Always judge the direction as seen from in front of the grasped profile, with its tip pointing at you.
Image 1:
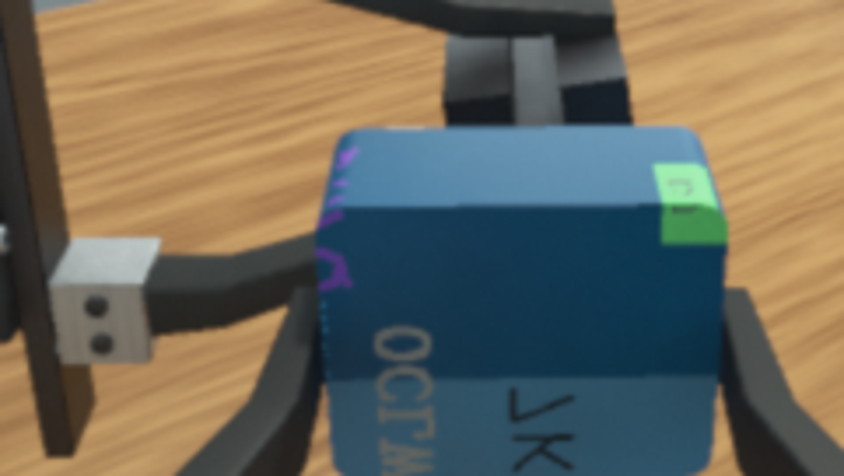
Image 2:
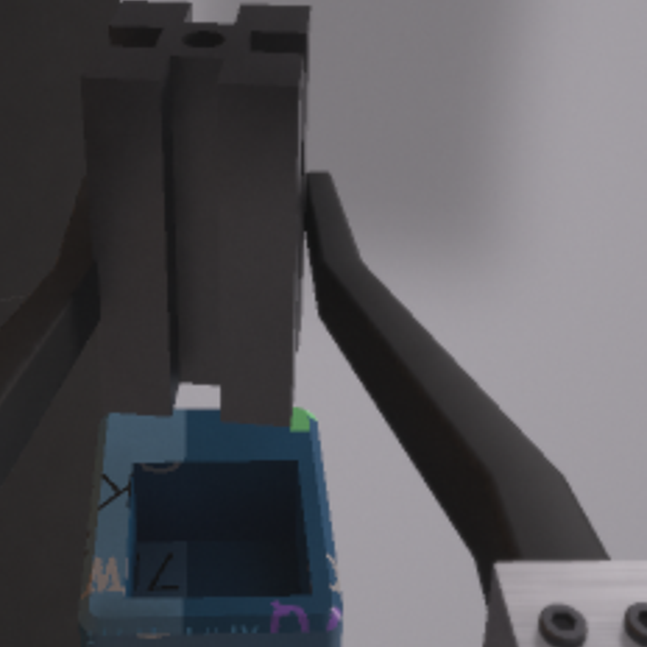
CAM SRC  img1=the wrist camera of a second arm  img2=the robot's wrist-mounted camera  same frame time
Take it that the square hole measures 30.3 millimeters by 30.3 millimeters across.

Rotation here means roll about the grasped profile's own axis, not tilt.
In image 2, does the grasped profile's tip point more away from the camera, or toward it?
away

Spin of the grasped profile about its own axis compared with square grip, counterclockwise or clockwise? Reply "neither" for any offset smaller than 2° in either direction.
counterclockwise

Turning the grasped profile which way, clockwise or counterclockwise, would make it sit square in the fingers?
clockwise
